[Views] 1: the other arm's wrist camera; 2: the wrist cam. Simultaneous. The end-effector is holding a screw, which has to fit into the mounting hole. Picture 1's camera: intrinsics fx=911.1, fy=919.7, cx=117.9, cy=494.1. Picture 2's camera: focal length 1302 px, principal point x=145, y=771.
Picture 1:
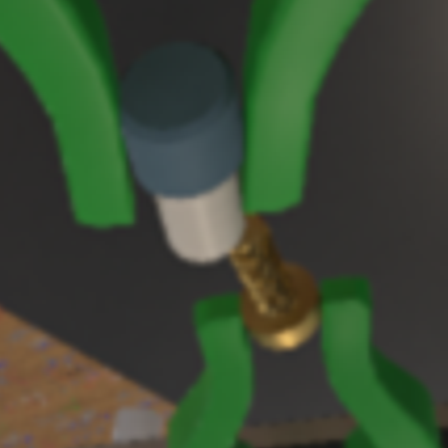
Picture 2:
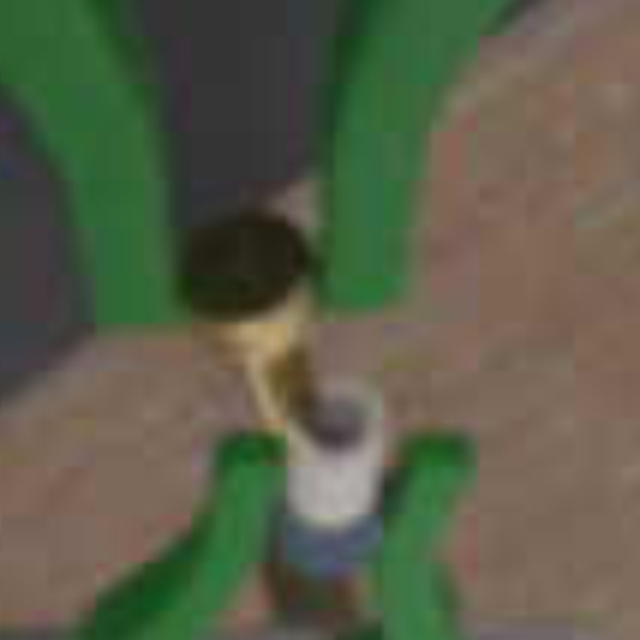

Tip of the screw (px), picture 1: x=242, y=229
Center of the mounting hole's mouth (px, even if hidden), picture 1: x=205, y=227
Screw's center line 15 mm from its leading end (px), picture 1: x=272, y=289
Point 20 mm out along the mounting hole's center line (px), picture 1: x=225, y=309
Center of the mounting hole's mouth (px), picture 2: x=335, y=421
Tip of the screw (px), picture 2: x=290, y=407
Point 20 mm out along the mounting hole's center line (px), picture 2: x=346, y=294
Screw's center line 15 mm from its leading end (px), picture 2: x=260, y=318
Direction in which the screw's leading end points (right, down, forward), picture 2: [0.27, 0.24, 0.93]
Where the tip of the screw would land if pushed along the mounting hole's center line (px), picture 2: x=290, y=420
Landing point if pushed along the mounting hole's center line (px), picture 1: x=240, y=218

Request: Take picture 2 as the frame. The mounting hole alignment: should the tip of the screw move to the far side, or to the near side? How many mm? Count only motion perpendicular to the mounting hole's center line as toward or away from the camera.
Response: 0.0 mm

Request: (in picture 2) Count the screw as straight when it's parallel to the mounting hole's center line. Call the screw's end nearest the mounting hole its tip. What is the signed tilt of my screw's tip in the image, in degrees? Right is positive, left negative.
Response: 10°

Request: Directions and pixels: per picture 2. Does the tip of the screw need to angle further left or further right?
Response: Further left

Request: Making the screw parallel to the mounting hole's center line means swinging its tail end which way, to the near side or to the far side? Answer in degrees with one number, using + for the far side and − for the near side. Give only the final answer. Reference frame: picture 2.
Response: 2

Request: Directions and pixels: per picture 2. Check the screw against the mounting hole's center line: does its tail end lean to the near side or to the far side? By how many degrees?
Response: Near side, 2 degrees

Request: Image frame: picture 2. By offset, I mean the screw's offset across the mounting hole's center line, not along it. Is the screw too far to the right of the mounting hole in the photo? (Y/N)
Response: N
